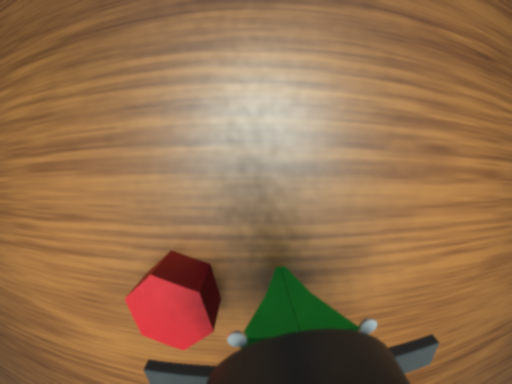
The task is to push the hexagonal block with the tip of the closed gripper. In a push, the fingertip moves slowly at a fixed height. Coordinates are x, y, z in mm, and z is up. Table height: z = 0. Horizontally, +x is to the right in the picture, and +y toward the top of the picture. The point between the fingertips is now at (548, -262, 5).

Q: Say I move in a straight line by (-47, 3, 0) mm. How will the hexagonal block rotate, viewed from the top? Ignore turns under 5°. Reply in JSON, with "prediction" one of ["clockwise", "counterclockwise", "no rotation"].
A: {"prediction": "counterclockwise"}

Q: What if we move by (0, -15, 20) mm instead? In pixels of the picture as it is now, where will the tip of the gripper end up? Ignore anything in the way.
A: (283, 319)

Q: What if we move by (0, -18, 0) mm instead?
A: (279, 302)
